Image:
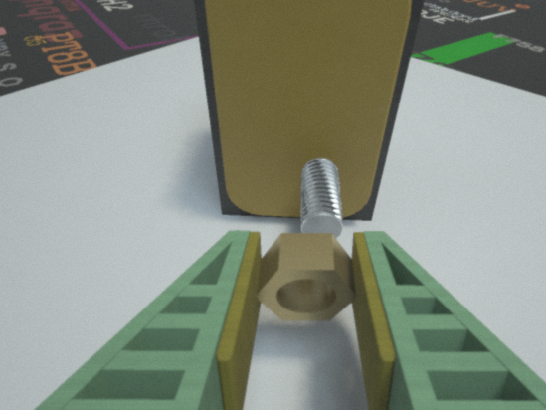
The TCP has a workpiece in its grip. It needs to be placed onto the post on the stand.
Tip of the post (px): (322, 229)
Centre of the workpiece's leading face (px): (306, 259)
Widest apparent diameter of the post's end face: 42 px
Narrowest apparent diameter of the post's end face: 29 px
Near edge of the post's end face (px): (322, 214)
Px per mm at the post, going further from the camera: 3.0
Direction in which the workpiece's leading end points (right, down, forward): [0.00, -0.65, 0.76]
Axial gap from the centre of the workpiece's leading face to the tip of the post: 11.8 mm
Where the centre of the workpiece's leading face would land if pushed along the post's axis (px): (306, 217)

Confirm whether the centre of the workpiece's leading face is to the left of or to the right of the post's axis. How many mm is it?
3.4 mm left

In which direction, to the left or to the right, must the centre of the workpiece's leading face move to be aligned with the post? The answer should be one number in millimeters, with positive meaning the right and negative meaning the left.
3.4

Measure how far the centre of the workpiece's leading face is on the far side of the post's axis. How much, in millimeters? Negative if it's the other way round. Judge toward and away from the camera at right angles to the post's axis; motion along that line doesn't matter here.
-3.9

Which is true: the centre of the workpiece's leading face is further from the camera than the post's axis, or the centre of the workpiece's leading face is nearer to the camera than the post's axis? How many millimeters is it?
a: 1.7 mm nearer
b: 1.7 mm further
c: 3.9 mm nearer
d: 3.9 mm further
c

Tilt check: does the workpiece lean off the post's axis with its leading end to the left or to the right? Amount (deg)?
0.0°
